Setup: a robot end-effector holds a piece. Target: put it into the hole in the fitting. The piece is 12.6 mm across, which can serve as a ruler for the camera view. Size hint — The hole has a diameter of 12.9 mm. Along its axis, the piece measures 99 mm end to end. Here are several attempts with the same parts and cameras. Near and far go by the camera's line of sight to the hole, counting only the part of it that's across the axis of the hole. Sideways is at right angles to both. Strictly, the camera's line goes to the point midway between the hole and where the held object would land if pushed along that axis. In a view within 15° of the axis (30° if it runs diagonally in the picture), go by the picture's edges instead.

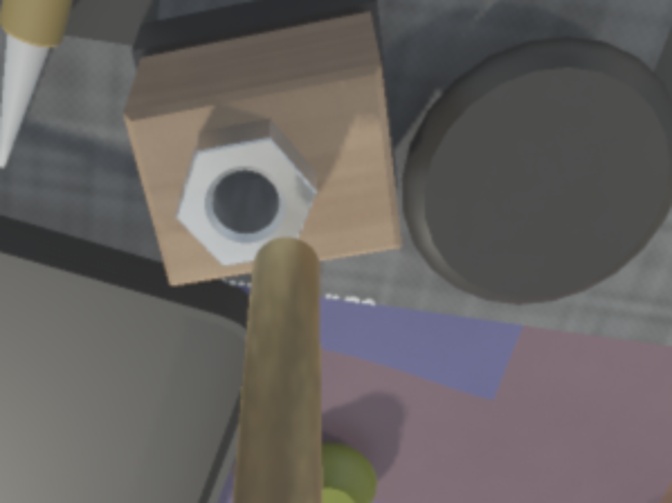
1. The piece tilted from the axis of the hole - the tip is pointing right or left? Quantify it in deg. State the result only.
right, 1 degree

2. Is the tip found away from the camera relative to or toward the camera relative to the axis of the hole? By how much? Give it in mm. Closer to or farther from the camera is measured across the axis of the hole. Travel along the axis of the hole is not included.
away, 7.6 mm

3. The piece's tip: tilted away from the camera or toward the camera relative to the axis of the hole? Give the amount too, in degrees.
toward, 2 degrees
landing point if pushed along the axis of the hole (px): (286, 244)

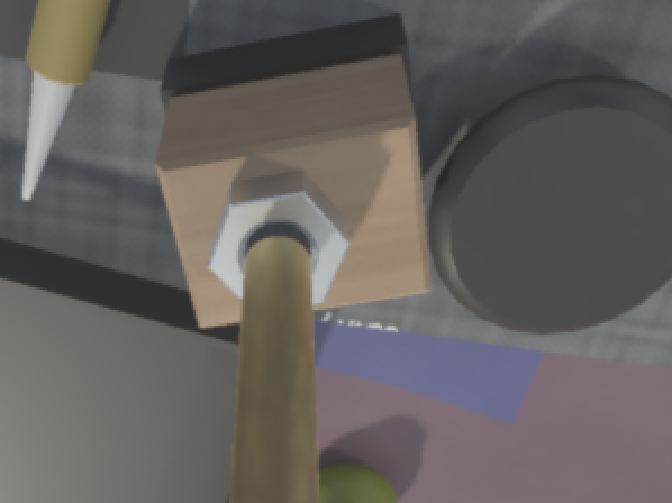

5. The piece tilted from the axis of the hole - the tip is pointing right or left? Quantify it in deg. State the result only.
0 degrees

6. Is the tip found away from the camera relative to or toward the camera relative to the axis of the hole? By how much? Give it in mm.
0.0 mm

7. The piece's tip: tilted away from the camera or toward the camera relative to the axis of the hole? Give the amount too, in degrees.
0 degrees
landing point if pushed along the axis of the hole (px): (277, 256)

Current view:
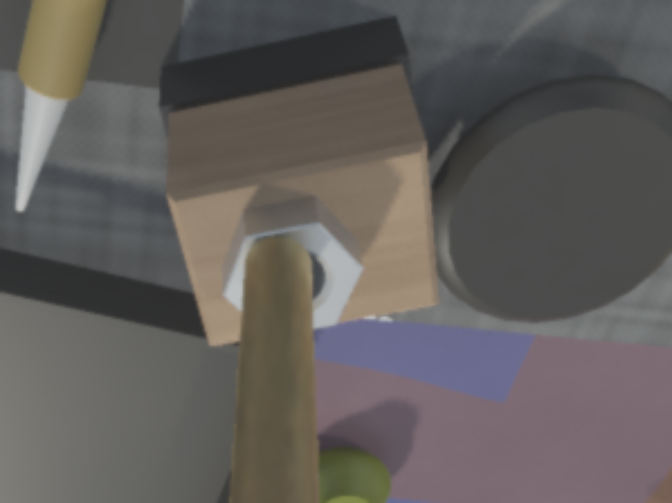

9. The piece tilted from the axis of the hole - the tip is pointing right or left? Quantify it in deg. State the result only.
right, 3 degrees

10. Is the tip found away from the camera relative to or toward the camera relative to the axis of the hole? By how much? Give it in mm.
toward, 4.9 mm

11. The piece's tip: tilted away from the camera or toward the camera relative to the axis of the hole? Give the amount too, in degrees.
away, 5 degrees
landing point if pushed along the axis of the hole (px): (277, 263)

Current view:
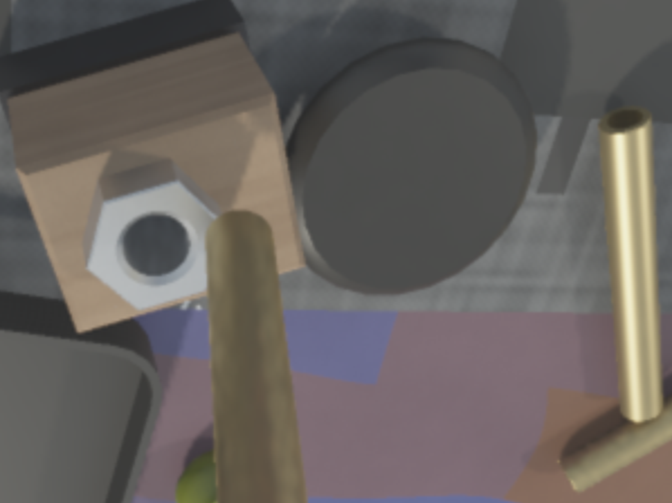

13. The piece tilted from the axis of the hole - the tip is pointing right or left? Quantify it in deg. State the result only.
right, 10 degrees

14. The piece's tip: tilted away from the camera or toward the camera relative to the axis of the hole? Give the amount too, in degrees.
toward, 1 degree
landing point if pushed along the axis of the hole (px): (234, 228)

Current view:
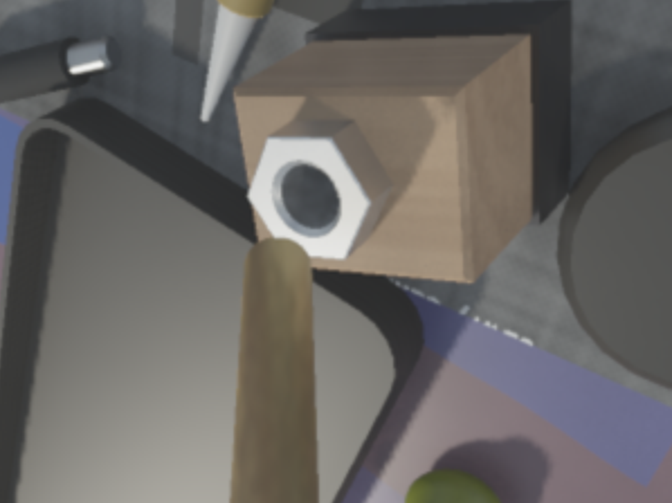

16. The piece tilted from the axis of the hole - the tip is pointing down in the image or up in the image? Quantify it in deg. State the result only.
up, 22 degrees

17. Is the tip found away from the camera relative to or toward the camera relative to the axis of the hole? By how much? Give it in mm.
away, 3.8 mm

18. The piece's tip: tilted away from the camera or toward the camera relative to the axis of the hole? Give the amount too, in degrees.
away, 22 degrees
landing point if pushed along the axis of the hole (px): (313, 237)

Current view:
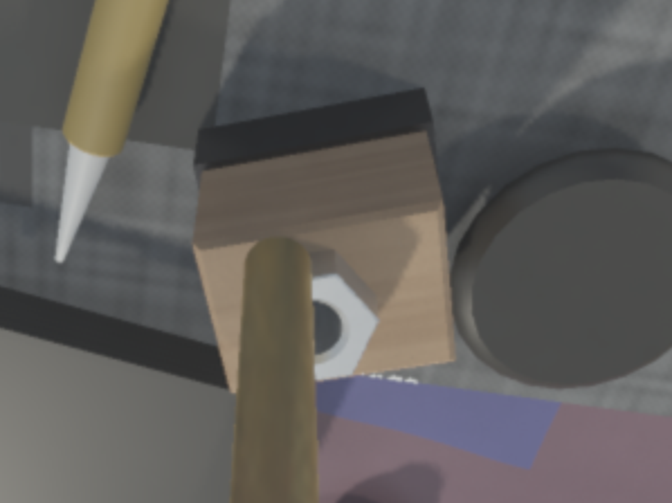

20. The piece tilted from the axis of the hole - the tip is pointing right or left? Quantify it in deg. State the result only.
0 degrees

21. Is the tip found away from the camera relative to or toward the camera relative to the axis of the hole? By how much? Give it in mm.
toward, 15.1 mm

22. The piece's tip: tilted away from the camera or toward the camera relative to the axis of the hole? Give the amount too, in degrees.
0 degrees
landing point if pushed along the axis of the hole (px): (277, 264)

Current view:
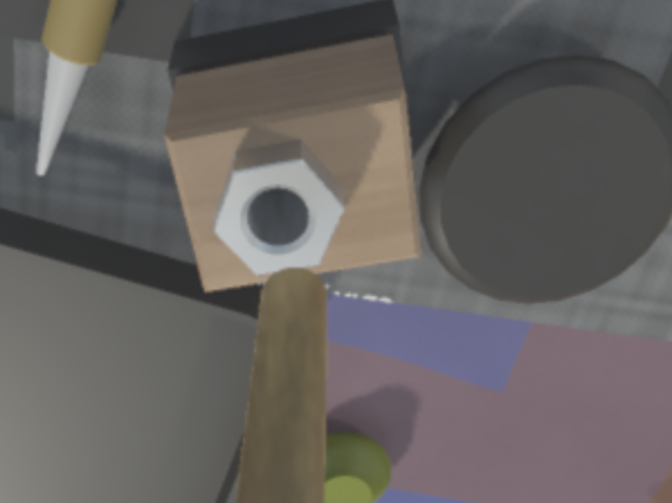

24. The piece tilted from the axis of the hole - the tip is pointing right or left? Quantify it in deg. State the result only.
right, 2 degrees

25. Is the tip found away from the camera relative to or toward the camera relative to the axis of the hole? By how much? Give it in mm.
away, 4.4 mm

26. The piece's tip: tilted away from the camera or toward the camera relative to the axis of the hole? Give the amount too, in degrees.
away, 5 degrees
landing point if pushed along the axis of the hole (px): (293, 240)

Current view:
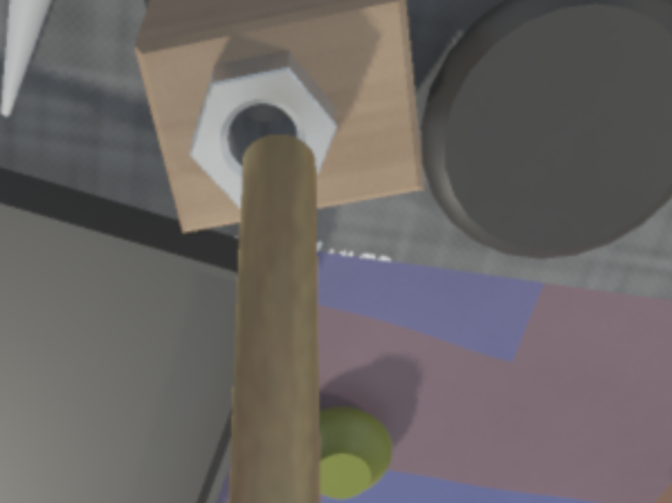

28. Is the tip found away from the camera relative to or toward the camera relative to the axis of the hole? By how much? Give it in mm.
toward, 1.3 mm

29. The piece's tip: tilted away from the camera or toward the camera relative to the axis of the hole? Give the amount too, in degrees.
toward, 18 degrees
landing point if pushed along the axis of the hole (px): (279, 134)
